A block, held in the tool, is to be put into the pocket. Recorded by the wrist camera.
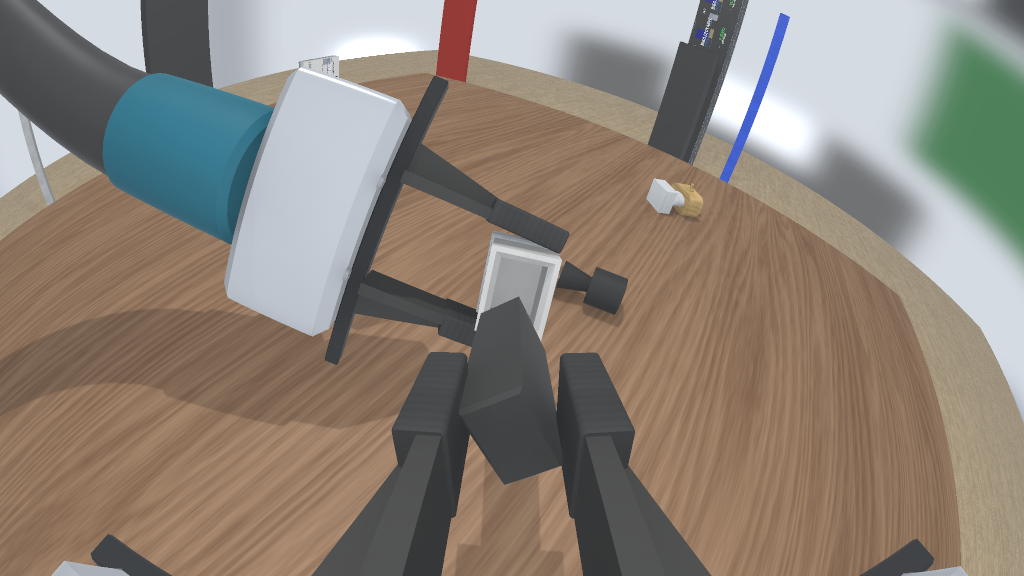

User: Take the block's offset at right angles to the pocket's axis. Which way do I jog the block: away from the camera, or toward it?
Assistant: toward
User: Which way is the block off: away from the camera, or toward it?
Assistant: away
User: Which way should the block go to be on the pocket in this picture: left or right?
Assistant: right
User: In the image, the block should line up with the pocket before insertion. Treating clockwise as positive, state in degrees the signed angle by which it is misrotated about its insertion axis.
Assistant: -38°
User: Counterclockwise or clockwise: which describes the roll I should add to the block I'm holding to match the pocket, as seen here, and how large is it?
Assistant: Clockwise, 38°.
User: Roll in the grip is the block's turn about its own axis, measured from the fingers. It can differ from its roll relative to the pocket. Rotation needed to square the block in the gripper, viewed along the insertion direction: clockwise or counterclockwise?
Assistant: Clockwise
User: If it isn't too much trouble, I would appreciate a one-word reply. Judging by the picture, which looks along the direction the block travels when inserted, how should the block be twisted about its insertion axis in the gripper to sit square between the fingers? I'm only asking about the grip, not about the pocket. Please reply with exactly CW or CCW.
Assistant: CW
